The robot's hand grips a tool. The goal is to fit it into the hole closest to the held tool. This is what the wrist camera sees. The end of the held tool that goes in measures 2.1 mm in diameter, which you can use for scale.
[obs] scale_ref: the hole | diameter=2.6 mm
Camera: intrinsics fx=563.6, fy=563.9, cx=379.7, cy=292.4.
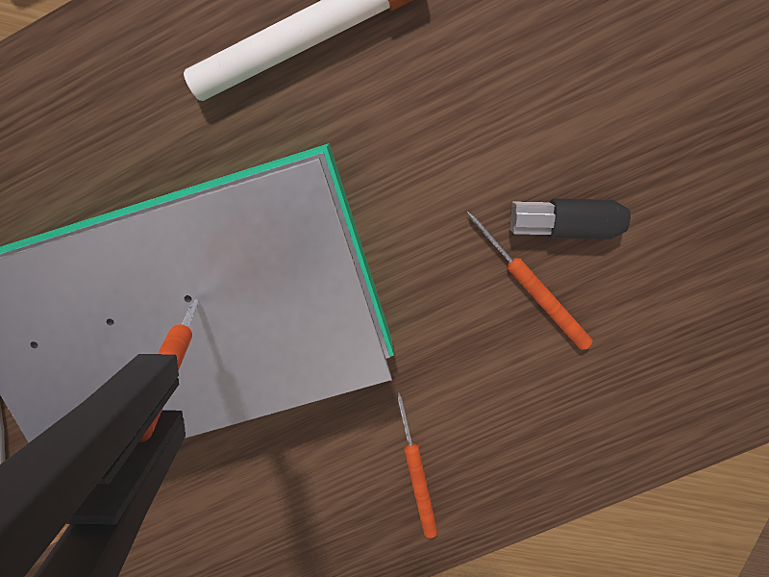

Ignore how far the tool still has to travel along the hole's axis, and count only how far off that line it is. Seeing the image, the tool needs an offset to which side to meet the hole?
The left

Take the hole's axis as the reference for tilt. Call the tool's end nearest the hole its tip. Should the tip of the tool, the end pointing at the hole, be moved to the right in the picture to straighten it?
Yes

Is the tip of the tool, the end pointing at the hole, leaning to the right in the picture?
No

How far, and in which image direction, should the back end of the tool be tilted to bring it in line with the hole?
7° to the left
